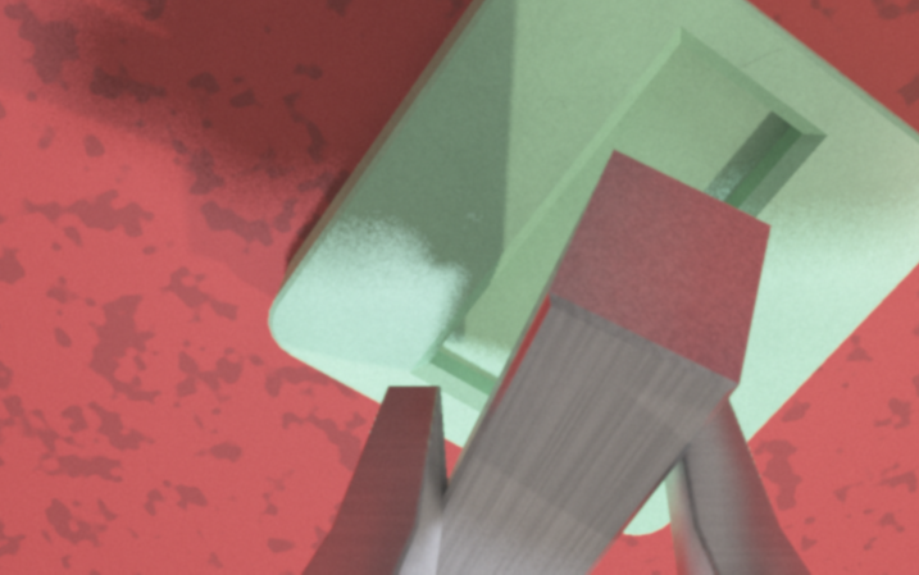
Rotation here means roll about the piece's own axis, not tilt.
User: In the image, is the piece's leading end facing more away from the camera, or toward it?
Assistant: away
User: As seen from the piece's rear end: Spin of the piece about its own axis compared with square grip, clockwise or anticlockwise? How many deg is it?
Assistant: 20.1 degrees clockwise
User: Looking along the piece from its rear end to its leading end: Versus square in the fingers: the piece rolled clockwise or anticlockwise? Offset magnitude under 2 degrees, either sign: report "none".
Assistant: clockwise
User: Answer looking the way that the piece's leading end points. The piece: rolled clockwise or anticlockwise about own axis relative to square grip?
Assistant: clockwise
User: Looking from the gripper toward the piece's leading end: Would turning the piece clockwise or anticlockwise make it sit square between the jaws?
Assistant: anticlockwise
